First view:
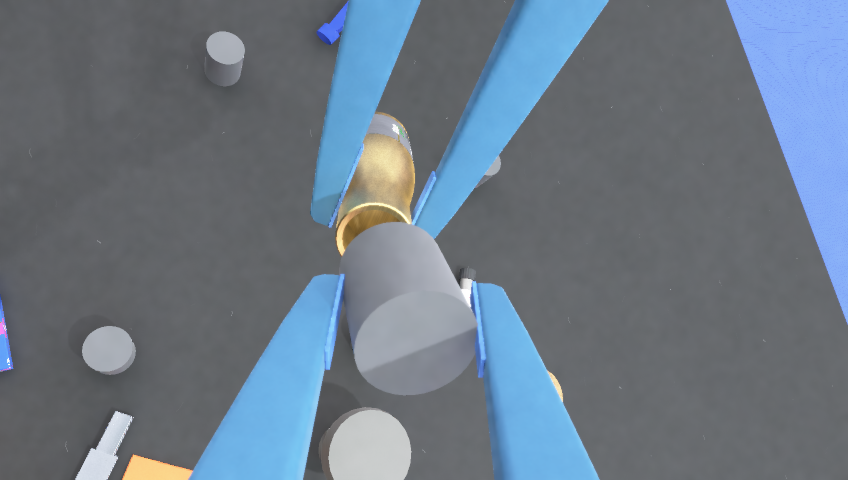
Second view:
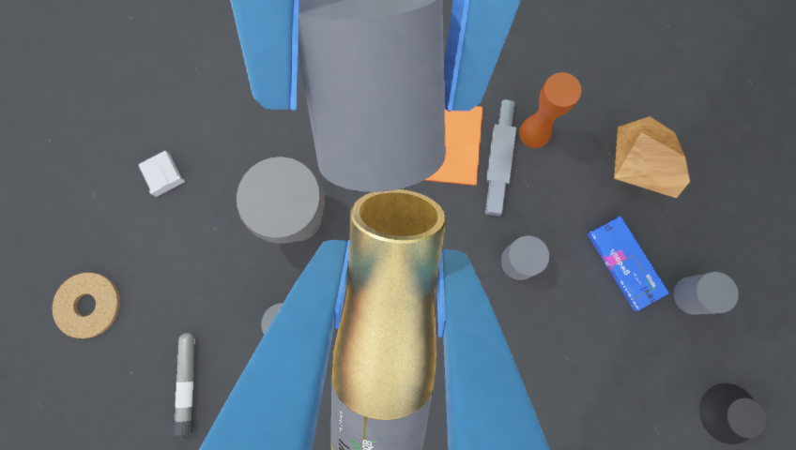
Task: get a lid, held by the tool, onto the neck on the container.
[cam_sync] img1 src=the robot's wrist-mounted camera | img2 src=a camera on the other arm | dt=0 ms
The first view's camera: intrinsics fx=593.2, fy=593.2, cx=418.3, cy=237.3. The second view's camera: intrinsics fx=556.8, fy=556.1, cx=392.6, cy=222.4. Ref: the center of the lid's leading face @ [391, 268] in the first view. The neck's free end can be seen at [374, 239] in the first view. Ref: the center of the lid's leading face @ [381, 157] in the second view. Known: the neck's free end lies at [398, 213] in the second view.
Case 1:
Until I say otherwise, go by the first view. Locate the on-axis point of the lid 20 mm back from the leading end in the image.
[407, 315]
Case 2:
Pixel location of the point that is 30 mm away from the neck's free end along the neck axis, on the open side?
[374, 301]
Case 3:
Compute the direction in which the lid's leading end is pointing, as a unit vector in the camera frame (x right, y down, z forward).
[-0.21, -0.45, 0.87]
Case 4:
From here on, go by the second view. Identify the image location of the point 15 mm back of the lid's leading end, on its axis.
[374, 85]
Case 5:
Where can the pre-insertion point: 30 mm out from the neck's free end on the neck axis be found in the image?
[412, 74]
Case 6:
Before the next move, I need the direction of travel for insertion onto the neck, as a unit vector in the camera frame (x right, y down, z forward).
[-0.07, 0.82, 0.56]
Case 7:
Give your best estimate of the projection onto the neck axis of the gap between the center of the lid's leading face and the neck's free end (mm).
13
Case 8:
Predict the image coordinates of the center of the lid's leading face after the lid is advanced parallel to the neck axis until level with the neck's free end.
[378, 211]
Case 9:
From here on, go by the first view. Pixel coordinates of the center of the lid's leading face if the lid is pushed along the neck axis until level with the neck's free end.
[390, 245]
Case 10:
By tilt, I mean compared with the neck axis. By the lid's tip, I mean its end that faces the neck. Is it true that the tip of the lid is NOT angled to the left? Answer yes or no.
no
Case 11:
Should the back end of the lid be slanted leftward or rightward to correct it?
It should be slanted leftward.
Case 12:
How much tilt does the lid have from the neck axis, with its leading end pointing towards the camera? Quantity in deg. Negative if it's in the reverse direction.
1
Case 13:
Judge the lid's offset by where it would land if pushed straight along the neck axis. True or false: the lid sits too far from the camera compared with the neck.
True
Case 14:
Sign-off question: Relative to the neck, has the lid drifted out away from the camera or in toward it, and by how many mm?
Out away from the camera, 2 mm
